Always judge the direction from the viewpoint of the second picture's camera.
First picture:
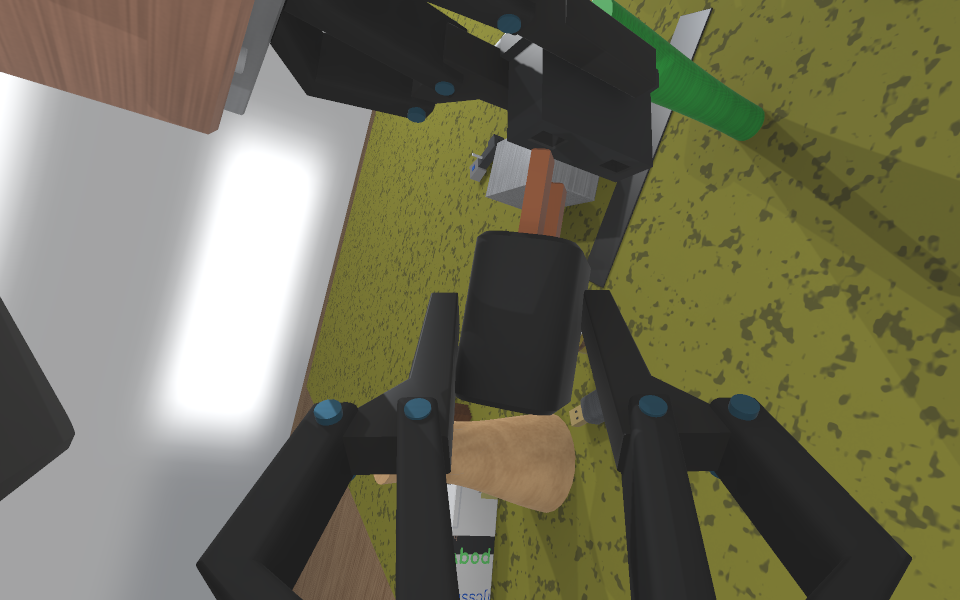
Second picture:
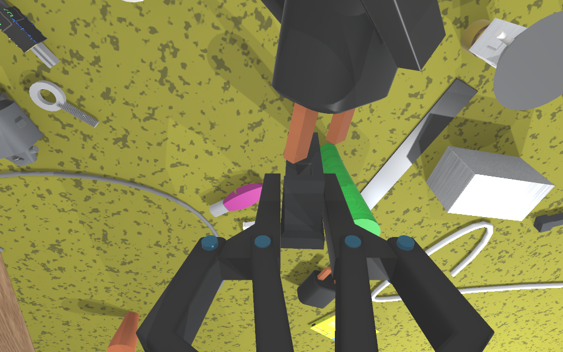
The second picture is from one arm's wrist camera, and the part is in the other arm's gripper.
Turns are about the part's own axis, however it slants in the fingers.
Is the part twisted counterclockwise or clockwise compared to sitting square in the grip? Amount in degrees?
15 degrees counterclockwise
